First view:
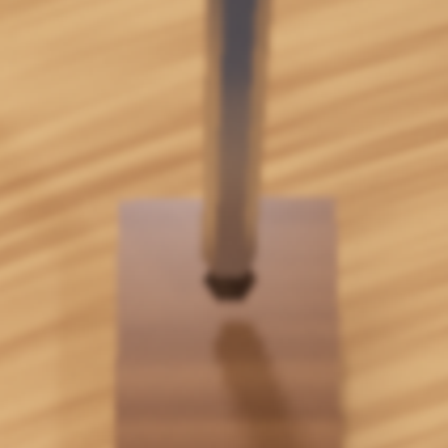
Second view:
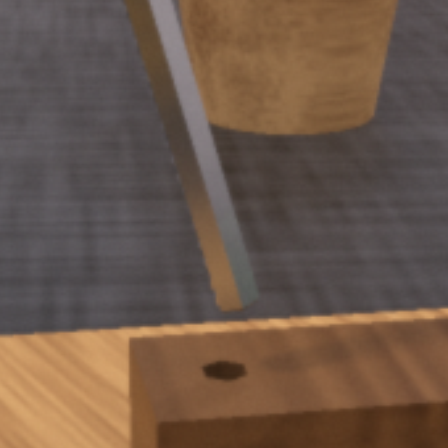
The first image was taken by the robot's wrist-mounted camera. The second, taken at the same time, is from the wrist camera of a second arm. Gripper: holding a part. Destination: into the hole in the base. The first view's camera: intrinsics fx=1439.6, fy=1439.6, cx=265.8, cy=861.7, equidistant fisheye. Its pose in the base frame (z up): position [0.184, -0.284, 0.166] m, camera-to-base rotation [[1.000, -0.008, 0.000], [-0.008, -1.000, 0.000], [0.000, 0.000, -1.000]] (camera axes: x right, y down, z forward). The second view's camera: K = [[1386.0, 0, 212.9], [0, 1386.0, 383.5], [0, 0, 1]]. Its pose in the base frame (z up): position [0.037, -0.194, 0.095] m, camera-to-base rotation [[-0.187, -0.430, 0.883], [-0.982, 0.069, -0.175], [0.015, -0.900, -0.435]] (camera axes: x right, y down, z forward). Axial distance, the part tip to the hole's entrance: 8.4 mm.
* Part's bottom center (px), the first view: (228, 260)
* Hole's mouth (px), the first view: (230, 279)
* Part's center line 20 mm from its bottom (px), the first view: (234, 116)
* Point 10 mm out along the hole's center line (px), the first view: (227, 240)
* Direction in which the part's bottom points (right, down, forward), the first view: [-0.05, 0.29, 0.96]
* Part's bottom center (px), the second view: (239, 303)
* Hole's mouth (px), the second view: (224, 370)
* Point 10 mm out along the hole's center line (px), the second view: (226, 291)
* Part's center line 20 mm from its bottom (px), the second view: (189, 139)
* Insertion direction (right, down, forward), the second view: [-0.01, 0.90, 0.43]
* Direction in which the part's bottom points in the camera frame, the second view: [0.28, 0.86, 0.42]
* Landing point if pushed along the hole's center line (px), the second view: (237, 369)
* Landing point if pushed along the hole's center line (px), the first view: (230, 293)
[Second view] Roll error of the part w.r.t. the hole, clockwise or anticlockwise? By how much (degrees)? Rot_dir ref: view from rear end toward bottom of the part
0 deg
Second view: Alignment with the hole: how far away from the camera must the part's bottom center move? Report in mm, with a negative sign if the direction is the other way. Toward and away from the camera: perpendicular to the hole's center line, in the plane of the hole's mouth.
-0.4
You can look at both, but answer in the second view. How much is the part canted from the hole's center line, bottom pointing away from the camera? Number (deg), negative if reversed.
1
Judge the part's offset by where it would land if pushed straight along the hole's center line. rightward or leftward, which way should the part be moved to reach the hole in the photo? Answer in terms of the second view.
leftward
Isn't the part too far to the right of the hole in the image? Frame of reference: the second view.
Yes
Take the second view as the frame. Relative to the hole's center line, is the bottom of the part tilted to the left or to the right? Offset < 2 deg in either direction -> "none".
Right
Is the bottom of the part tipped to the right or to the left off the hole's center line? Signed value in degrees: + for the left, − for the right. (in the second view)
-17
